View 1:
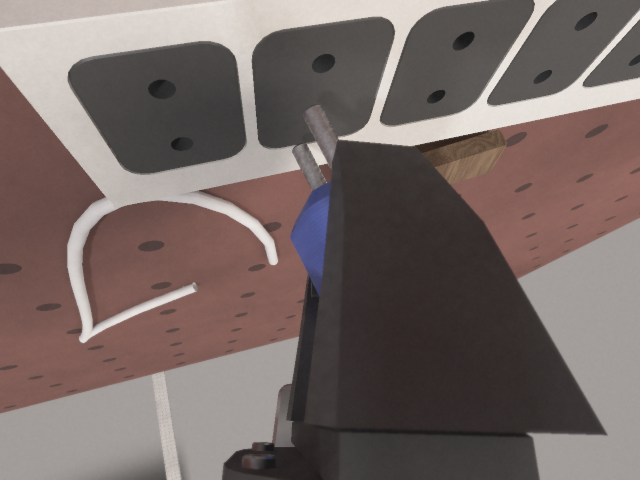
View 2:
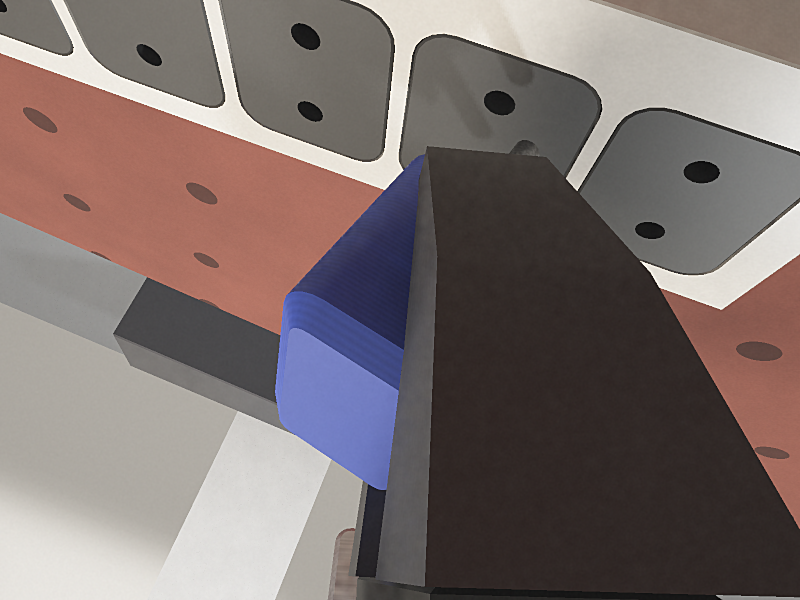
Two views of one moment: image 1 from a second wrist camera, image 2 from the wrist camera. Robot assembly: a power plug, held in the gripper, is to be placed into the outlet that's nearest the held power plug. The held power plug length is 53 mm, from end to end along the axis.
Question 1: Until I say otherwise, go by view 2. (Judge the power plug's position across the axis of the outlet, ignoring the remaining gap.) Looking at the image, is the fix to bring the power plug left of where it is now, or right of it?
The fix is to bring it left.
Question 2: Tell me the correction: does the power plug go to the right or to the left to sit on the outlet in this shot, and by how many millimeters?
To the left, 7 millimeters
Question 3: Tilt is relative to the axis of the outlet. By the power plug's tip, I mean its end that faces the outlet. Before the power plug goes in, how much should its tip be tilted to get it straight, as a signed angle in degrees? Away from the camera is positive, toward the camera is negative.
-13°
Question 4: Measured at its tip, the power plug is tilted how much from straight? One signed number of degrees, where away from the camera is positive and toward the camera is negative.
+13°
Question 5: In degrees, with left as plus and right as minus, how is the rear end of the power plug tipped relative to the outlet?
+12°
